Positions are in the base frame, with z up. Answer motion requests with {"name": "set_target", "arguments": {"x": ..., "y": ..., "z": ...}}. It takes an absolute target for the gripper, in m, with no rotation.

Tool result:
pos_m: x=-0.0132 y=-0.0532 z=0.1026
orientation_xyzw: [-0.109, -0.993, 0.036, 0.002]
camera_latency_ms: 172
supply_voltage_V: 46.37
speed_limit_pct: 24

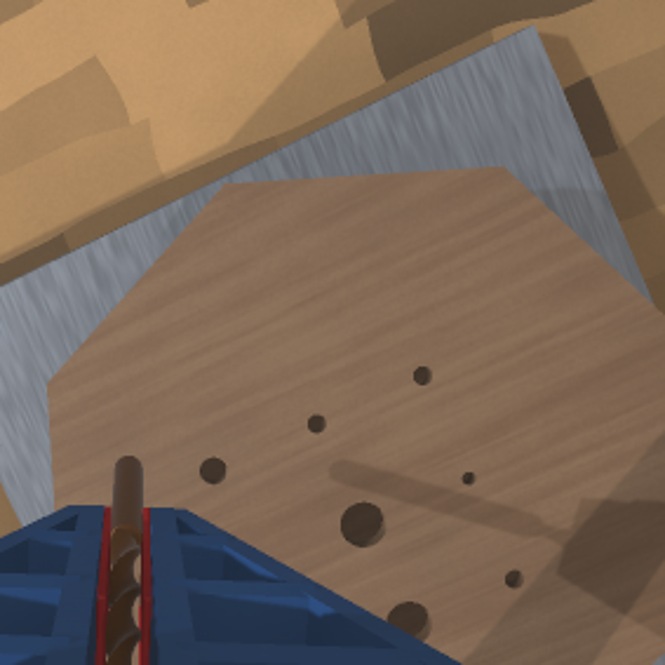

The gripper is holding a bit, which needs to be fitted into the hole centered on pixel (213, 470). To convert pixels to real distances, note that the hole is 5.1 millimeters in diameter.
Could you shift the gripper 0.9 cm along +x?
{"name": "set_target", "arguments": {"x": -0.0042, "y": -0.0532, "z": 0.1026}}
